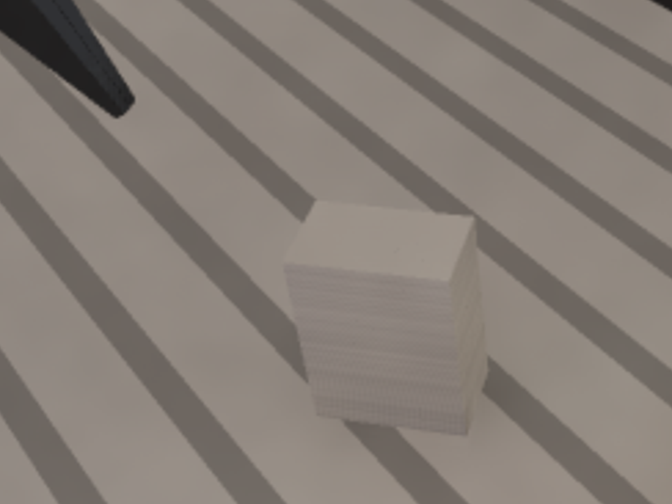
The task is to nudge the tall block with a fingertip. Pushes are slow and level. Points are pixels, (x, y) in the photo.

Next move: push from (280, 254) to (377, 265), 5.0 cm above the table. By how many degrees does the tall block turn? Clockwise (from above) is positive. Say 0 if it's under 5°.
16
